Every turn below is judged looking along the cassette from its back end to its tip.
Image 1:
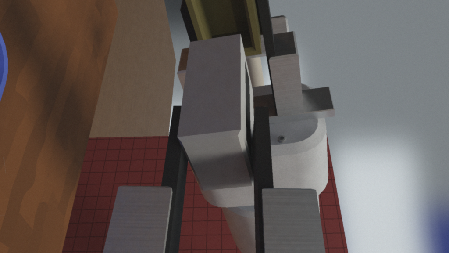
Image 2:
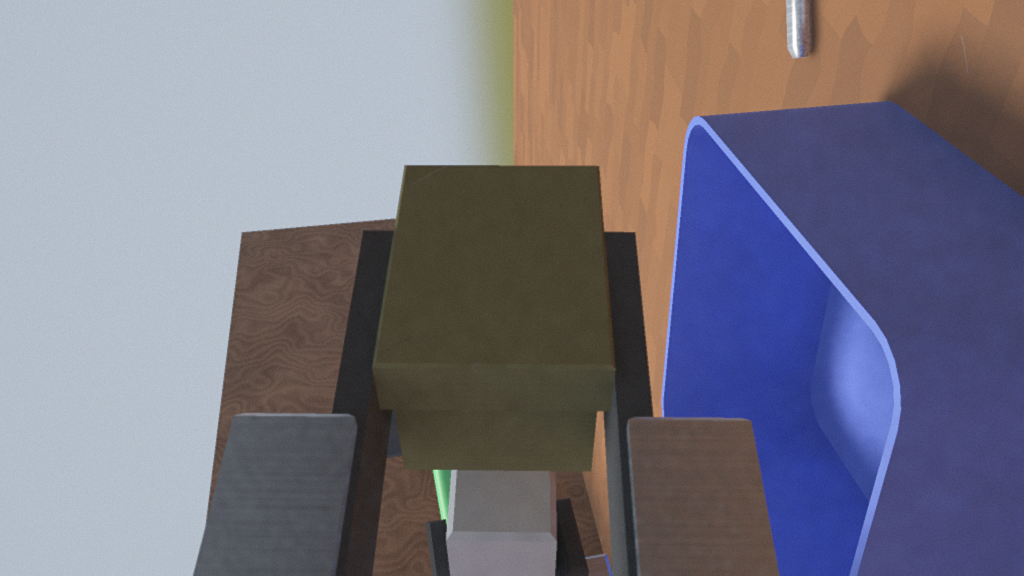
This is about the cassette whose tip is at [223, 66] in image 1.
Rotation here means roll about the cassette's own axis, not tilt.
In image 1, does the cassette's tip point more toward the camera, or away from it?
away
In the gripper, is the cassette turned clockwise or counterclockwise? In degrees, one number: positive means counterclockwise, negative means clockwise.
12
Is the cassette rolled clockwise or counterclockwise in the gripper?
counterclockwise
